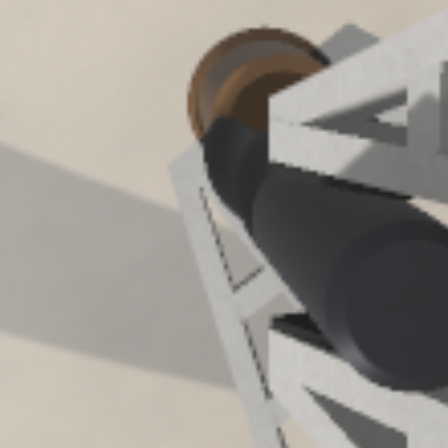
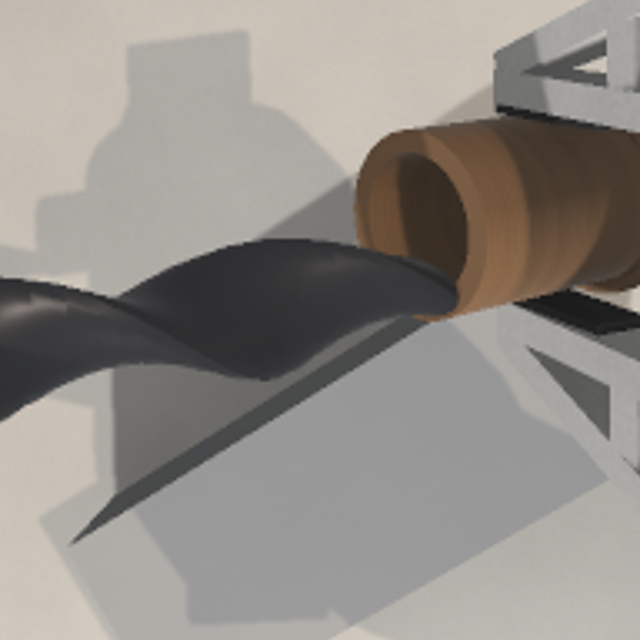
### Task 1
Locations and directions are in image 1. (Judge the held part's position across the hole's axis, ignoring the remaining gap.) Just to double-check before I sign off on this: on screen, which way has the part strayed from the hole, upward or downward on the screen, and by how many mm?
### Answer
Downward, 3 mm
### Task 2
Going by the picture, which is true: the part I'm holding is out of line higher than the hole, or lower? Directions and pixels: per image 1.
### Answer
lower
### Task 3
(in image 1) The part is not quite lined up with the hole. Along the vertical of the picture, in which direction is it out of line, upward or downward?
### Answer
Downward
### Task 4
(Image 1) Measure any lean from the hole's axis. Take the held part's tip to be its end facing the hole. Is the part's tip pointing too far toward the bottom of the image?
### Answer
Yes
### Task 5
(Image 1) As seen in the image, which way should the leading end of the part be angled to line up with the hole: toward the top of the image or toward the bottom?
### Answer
top
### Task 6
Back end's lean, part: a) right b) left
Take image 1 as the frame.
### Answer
a
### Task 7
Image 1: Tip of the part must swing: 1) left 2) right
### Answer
2
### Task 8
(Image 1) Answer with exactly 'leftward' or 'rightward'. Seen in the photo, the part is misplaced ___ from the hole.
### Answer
leftward
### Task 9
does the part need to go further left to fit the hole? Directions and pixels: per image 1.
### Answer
no
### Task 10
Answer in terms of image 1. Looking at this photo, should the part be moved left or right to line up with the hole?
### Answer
It should be moved right.
